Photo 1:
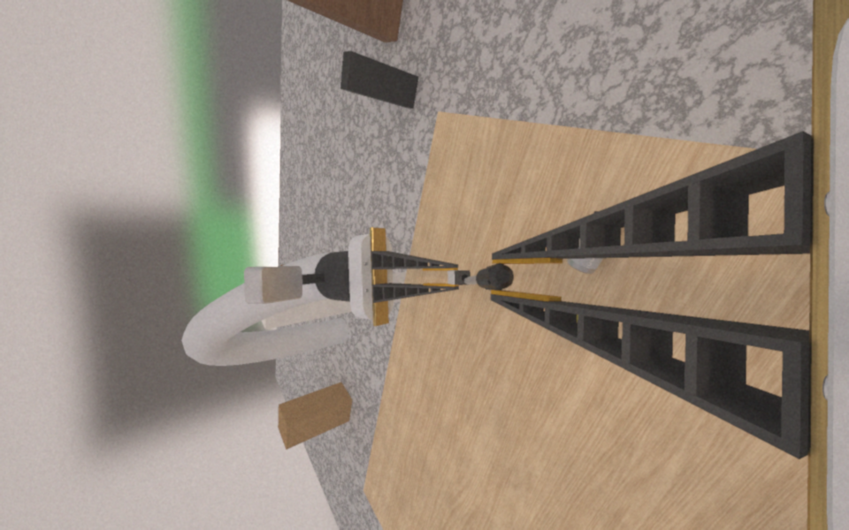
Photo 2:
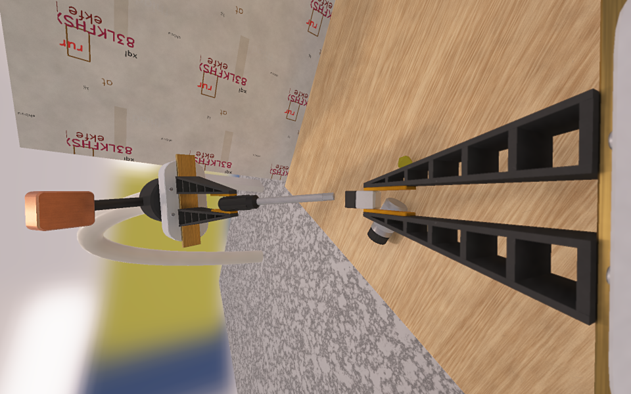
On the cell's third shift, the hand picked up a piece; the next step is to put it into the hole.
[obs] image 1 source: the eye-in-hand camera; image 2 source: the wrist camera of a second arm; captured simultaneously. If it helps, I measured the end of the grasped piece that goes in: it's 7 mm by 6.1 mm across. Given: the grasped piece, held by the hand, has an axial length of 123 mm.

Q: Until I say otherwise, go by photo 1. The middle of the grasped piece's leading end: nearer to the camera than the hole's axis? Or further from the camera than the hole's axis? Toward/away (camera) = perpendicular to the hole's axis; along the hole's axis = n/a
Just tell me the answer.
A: nearer
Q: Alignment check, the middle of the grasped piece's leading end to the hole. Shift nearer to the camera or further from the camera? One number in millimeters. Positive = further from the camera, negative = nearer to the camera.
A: 3.3
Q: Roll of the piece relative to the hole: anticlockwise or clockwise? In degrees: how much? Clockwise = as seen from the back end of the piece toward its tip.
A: Unclear from this view: somewhere between 21 deg clockwise and 16 deg anticlockwise. I'd look again from closer, or from another side.
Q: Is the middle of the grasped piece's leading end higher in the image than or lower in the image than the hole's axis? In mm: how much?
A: lower, 2.8 mm
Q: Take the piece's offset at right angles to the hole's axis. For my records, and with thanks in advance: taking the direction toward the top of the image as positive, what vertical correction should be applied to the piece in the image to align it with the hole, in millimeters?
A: +2.8 mm
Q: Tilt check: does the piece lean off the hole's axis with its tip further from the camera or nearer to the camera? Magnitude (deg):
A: further, 21 deg
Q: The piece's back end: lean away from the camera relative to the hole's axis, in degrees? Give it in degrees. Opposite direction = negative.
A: -21
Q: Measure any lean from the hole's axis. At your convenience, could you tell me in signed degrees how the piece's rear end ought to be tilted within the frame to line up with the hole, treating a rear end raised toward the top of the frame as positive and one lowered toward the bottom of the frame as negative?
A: -2°
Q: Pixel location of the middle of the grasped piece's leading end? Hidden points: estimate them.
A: (467, 280)
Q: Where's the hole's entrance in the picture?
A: (464, 277)
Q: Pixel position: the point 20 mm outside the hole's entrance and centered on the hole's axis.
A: (475, 278)
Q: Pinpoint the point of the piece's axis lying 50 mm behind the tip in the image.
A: (477, 279)
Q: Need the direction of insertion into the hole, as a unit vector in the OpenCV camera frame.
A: [-0.36, 0.00, 0.93]
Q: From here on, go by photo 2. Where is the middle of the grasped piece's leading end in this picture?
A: (334, 196)
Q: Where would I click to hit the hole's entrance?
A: (348, 199)
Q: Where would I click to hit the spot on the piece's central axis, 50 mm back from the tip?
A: (282, 199)
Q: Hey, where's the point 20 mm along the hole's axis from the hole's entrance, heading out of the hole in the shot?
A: (329, 198)
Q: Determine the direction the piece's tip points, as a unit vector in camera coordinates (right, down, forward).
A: [0.94, -0.07, -0.32]
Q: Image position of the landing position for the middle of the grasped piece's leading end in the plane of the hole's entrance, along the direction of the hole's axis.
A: (346, 196)
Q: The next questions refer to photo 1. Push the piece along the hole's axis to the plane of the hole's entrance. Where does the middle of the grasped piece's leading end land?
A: (461, 280)
